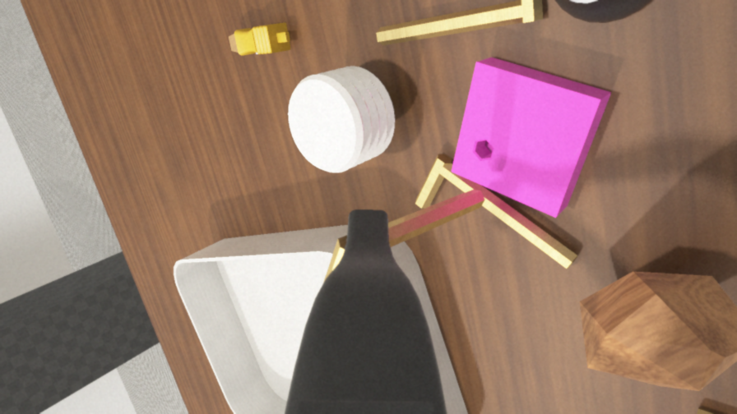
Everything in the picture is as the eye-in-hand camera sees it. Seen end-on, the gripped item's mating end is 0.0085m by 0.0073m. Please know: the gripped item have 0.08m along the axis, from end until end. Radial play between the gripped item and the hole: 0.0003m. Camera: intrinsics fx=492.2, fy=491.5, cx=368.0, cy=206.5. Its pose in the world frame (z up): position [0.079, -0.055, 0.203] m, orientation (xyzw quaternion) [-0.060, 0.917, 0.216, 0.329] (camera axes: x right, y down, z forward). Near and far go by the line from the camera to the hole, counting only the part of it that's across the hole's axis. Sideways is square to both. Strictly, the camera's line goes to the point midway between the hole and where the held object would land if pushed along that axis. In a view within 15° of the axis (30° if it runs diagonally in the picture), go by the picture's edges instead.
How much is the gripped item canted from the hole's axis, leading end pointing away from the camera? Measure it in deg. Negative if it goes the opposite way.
-2
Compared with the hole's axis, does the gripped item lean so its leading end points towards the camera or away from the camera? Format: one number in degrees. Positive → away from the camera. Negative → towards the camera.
-2
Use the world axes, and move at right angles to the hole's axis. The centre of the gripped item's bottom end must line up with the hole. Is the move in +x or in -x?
+x
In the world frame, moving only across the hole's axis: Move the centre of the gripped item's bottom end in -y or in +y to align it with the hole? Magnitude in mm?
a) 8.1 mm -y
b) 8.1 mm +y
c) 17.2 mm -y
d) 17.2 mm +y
c
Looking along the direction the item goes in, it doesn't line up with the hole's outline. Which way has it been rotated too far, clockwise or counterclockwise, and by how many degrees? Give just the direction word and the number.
clockwise 11
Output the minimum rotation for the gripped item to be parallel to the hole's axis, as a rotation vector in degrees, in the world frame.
[-5, -7, 0]
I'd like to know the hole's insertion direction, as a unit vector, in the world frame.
[0.00, 0.00, -1.00]
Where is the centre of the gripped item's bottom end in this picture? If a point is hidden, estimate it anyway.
(477,198)
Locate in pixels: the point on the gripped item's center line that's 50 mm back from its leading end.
(398,231)
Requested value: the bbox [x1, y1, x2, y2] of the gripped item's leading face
[470, 190, 484, 205]
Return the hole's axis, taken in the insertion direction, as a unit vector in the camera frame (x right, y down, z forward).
[0.63, -0.36, 0.69]
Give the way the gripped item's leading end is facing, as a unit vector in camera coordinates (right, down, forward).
[0.72, -0.25, 0.65]
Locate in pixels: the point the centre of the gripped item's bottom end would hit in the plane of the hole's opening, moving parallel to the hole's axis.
(490,188)
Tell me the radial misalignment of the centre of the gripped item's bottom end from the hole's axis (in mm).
17.9 mm
